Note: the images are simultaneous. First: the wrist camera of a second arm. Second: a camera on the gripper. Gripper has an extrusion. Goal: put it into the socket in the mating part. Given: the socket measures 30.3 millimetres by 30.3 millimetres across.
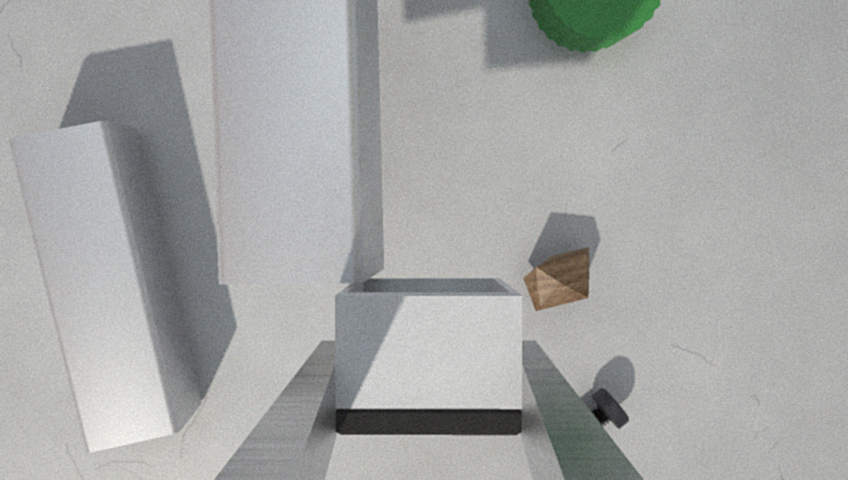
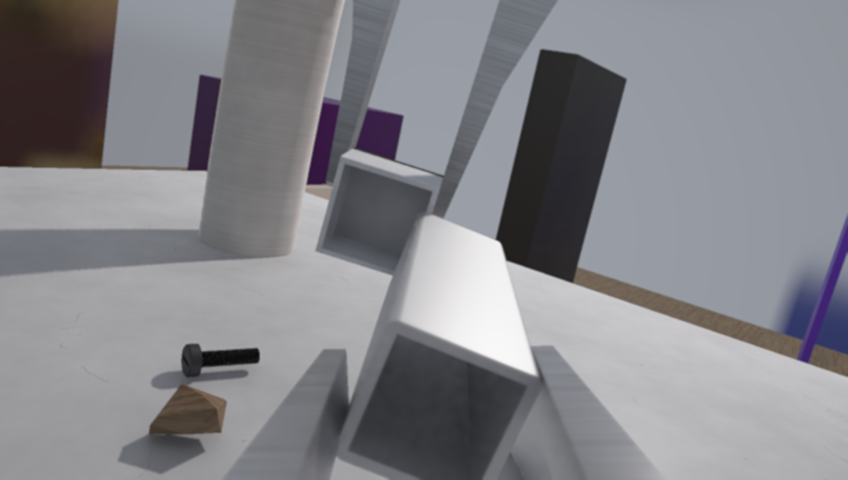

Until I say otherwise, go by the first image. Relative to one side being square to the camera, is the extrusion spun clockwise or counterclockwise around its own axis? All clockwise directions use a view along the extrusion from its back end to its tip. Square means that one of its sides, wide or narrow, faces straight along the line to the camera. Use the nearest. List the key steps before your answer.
Across its tip, its midline runs from [243, 276] to [375, 274]
Square to the camera, that would run from [238, 278] to [375, 272]
So it's rolled about 16° clockwise
So: clockwise
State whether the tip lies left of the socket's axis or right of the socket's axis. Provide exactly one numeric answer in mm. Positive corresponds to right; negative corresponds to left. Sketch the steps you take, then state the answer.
Tip at [308, 275], socket at [428, 284]
Gap along the axis ≈ 1.3 mm
Pushed straight in, it lands at [308, 281]
Its miss has a component of 119.8 px left
Scale that way ≈ 4.66 px/mm
Offset = 119.8 / 4.66 = 25.7 mm
So: -25.7
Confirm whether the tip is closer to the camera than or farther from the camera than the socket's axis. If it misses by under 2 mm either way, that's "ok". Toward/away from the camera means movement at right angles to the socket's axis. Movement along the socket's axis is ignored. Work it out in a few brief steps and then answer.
The first image: tip at [308, 275], socket at [428, 284]
The second image: tip at [444, 267], socket at [376, 220]
Let g be the gap along the axis, d the offset away from the first image's camera, and s the offset to the right in the first image
s ≈ -25.7 mm
In the first image it looks 2.1 mm out along the axis: 1.0 g + 0.09 d + 0.01 s = 2.1
In the second image it looks 0.5 mm out along the axis: 0.27 g + 0.89 d + 0.36 s = 0.5
Solving: g = 1.4 mm, d = 10.5 mm
So: farther
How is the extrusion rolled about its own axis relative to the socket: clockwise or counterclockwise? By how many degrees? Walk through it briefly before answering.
Across its tip, its midline runs from [243, 276] to [375, 274]
Matched to the socket, that would run from [241, 277] to [376, 274]
So it's rolled about 5° clockwise
So: 5 deg clockwise
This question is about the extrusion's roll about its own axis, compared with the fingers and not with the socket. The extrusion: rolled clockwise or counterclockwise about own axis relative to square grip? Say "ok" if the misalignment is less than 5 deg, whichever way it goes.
clockwise
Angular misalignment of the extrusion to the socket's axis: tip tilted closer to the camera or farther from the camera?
farther
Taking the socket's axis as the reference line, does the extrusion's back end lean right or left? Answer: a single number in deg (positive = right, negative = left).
-1
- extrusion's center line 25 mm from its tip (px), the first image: [305, 162]
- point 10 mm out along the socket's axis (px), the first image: [428, 237]
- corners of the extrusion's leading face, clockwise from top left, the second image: [420, 209], [504, 244], [468, 322], [386, 290]
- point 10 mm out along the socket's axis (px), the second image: [371, 227]
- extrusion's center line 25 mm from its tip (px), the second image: [443, 290]
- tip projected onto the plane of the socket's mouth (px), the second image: [444, 266]
